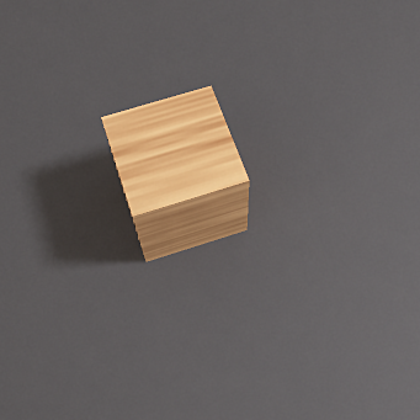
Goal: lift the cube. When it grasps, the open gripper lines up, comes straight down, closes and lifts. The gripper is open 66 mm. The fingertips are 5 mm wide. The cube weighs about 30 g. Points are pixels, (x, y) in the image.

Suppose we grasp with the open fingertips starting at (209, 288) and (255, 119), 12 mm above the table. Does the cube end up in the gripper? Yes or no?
No
